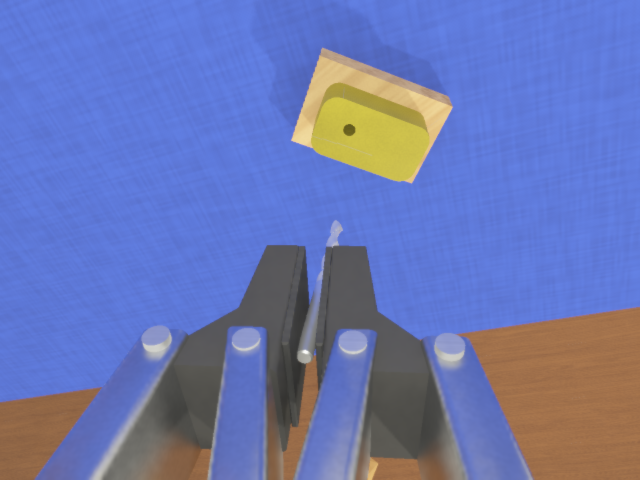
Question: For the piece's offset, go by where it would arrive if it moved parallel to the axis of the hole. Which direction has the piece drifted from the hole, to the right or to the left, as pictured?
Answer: It has drifted to the left.
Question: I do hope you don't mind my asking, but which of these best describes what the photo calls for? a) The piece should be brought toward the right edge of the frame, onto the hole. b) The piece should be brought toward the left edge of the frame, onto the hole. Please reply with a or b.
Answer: a
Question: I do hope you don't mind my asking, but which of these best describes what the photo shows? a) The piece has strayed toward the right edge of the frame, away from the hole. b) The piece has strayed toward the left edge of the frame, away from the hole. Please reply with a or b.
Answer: b
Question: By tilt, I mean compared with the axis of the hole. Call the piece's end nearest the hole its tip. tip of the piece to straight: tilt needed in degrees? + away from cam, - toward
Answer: -4°
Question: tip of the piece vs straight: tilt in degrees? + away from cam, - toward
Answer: +4°
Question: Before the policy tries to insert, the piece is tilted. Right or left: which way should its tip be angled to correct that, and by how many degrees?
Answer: Left, 5 degrees
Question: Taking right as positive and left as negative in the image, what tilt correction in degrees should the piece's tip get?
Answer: -5°
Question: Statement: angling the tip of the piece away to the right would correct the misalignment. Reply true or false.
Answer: false
